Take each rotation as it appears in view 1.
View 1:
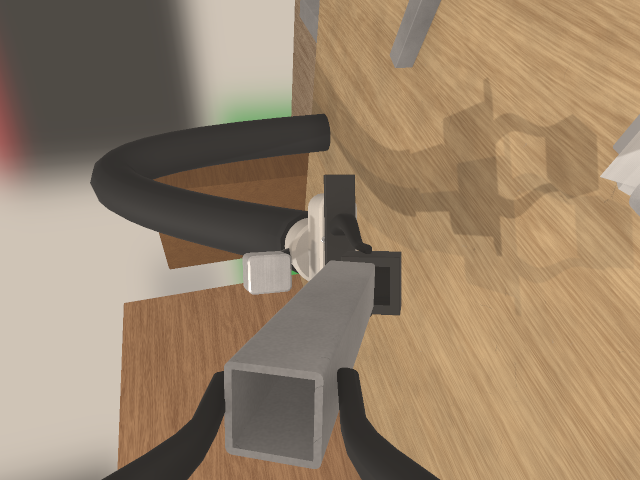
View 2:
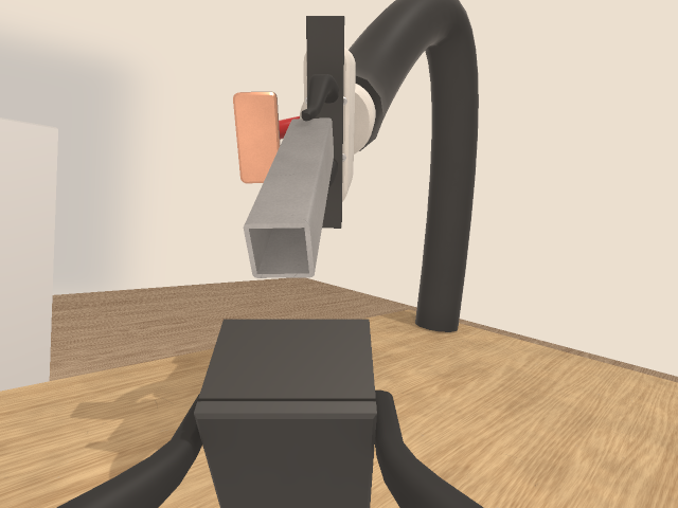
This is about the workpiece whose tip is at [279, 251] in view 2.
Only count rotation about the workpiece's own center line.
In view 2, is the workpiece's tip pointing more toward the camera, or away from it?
Toward
